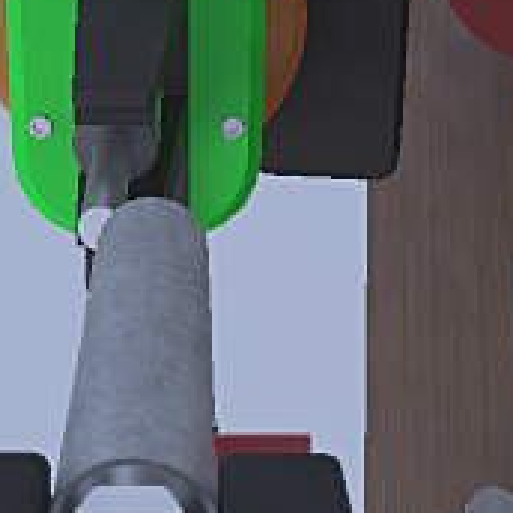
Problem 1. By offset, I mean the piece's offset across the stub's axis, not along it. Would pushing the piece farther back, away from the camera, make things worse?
No
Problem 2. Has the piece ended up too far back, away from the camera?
No
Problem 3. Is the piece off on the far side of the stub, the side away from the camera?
No
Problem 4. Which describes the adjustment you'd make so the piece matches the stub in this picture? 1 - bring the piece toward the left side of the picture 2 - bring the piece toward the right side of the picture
1
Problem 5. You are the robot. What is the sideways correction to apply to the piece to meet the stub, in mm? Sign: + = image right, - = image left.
-6.7 mm
